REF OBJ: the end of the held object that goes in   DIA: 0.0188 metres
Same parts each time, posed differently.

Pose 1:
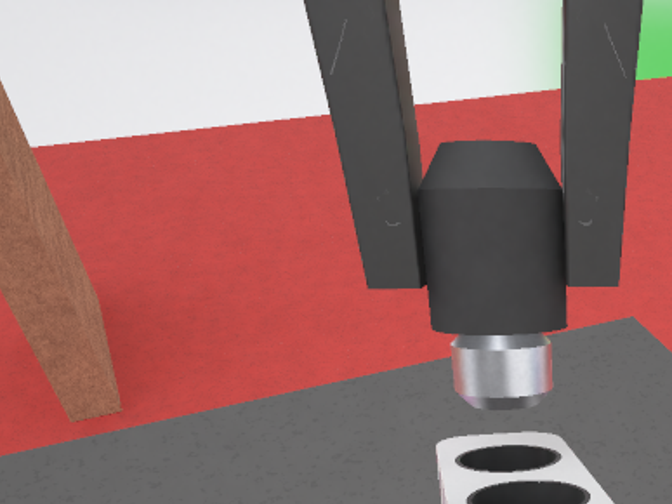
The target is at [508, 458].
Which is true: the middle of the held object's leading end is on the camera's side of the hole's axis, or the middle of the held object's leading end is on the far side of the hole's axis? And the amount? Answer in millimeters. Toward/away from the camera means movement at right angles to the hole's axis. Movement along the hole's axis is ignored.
0.0 mm
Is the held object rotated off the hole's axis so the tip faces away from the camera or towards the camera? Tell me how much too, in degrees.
0 degrees
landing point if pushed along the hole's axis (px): [508, 458]

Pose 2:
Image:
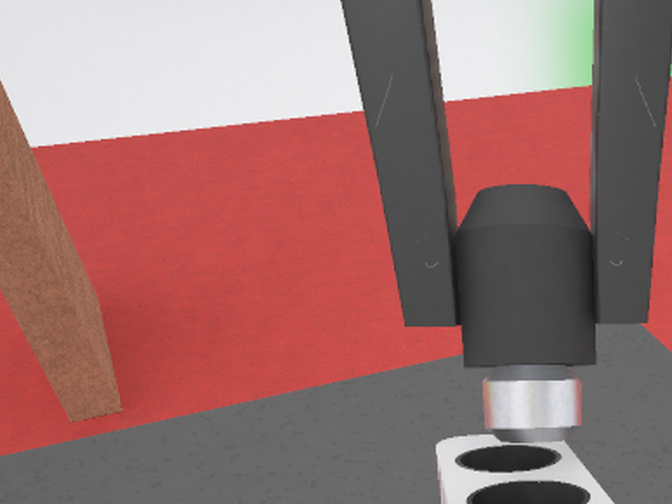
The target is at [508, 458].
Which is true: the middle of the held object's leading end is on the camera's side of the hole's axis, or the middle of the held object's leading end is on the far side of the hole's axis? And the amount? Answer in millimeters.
camera's side, 2.8 mm
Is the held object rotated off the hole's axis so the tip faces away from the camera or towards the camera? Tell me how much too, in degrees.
towards, 10 degrees
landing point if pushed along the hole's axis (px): [535, 460]

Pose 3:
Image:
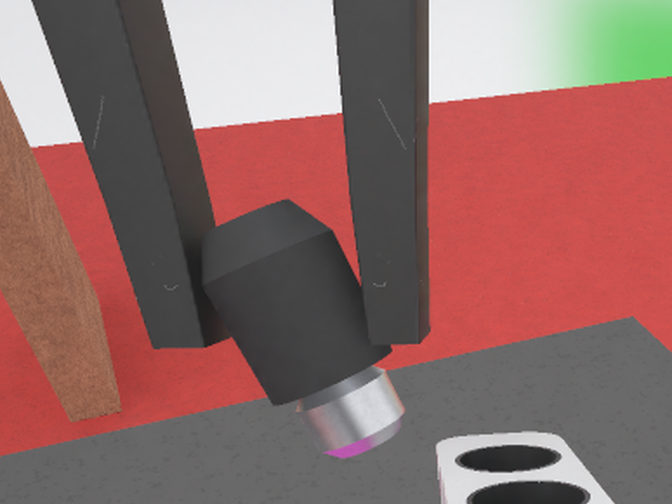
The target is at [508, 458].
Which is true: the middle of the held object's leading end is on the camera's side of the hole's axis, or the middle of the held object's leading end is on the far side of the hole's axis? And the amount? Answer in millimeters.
far side, 8.5 mm
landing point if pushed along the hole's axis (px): [371, 455]

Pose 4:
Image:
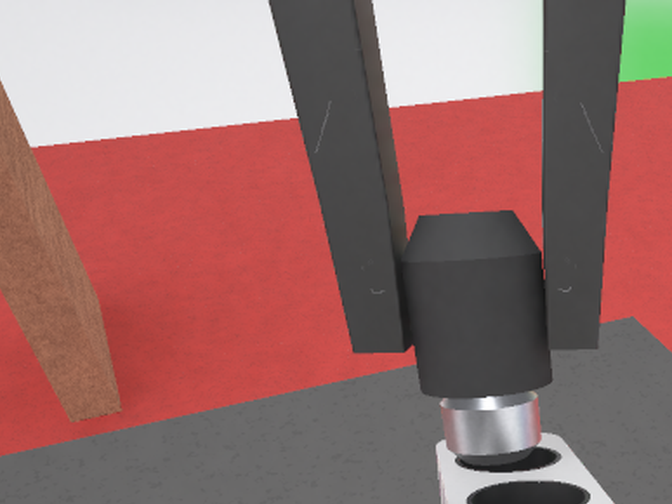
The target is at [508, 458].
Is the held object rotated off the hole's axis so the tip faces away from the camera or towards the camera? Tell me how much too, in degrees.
away, 1 degree
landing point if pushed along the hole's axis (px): [496, 458]

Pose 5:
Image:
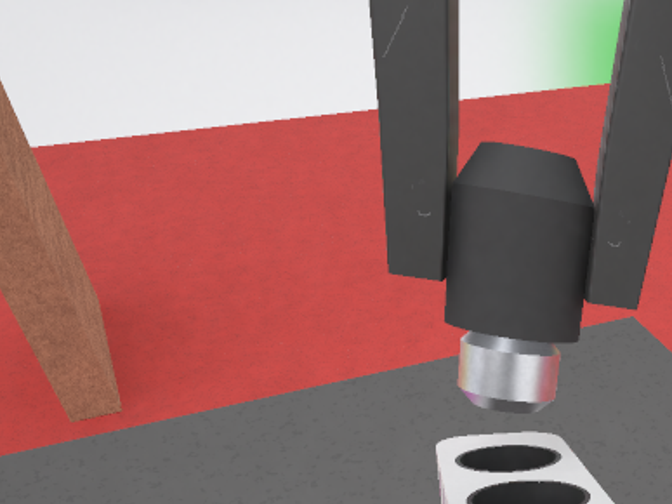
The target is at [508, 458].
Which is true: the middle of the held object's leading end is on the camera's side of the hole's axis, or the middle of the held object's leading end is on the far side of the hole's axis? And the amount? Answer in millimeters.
0.0 mm
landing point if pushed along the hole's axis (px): [508, 458]

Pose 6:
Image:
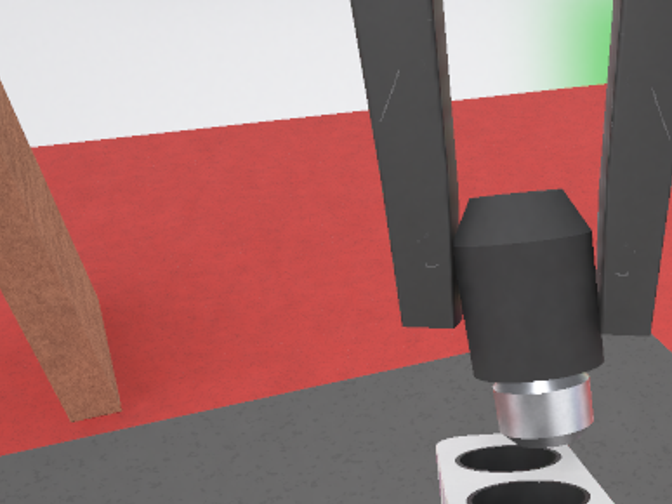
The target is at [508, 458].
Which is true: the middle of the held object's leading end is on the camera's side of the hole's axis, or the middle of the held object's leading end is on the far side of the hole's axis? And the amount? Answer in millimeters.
far side, 0.7 mm
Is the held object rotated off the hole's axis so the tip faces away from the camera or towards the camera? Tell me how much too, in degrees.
away, 3 degrees
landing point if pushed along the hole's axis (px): [549, 455]

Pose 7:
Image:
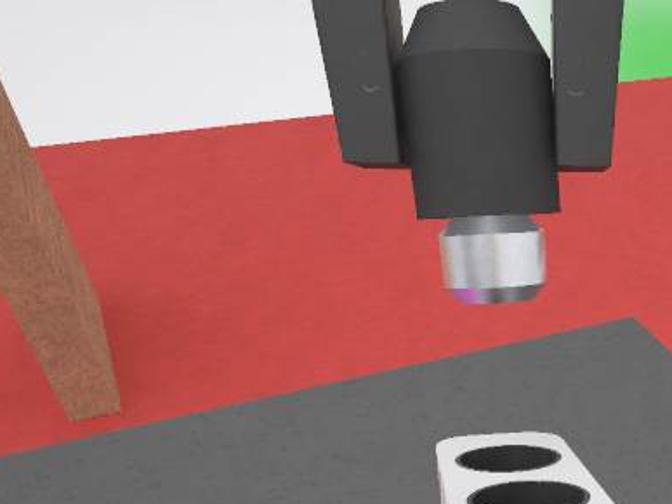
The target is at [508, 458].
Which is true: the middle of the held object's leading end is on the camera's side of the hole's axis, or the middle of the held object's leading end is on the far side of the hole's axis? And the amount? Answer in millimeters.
camera's side, 0.1 mm
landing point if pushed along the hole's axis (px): [508, 458]

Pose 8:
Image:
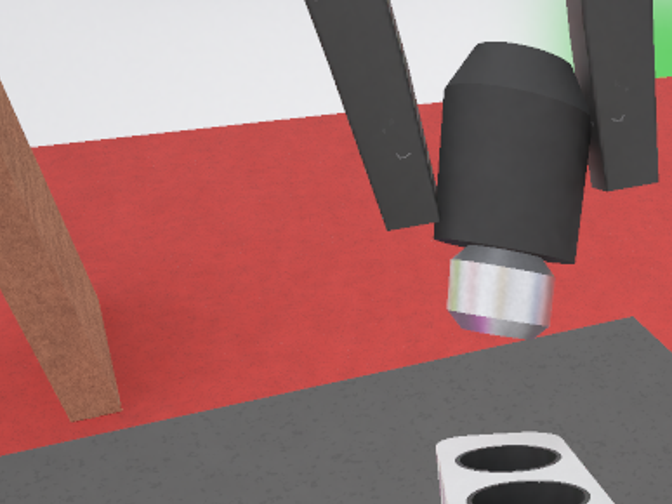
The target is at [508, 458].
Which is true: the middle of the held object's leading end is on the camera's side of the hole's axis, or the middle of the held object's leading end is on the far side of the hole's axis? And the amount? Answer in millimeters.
camera's side, 2.8 mm
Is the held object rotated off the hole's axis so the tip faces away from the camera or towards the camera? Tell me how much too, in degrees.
towards, 5 degrees
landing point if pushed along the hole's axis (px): [505, 461]
